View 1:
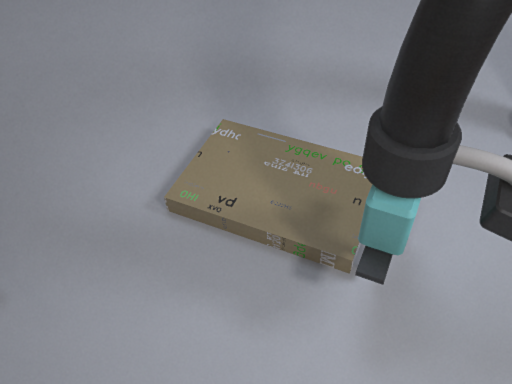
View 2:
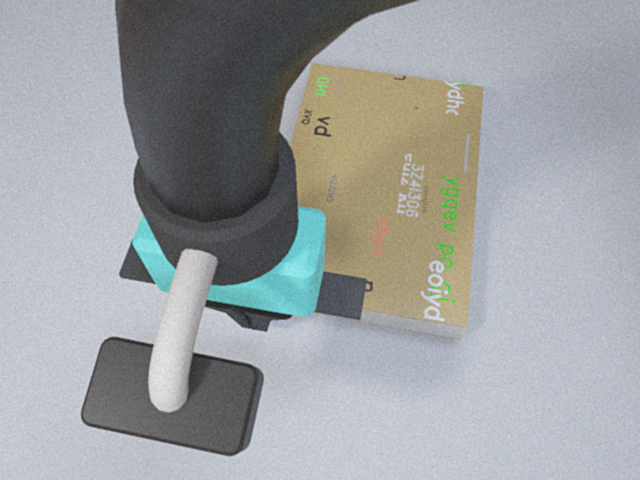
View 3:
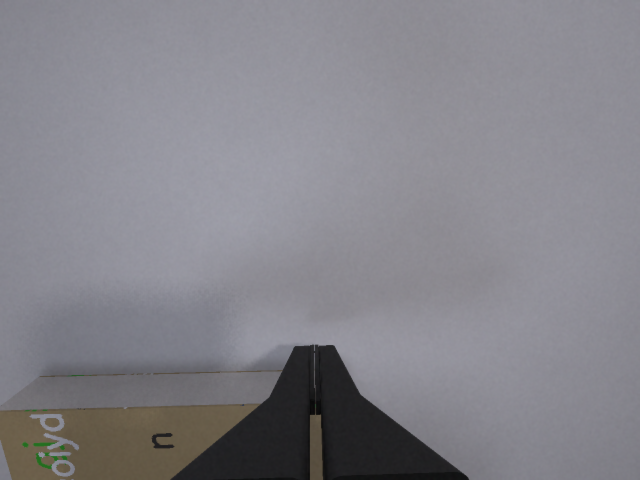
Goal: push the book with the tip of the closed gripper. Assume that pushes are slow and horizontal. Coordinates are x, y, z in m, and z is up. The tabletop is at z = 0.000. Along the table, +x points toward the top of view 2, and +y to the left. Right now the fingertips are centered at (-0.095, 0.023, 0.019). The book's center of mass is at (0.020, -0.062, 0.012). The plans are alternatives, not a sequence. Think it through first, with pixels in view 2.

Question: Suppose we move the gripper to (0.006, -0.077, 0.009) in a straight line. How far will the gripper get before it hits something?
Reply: Path of the gripper's tip: (255, 326) to (397, 203)
Height above the table: 0.019 m to 0.009 m
After 0.024 m, a finger hits the book at (281, 294).
Answer: About 0.024 m

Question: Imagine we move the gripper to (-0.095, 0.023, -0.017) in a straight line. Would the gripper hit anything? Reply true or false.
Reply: Path of the gripper's tip: (255, 326) to (260, 344)
Height above the table: 0.019 m to -0.017 m
After 0.019 m, a finger hits the table at (256, 339).
Answer: true
